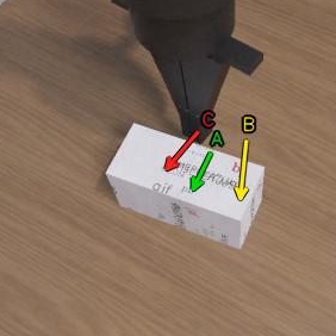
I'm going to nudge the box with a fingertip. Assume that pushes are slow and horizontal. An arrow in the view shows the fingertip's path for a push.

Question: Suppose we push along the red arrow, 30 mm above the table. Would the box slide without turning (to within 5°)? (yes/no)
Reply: no
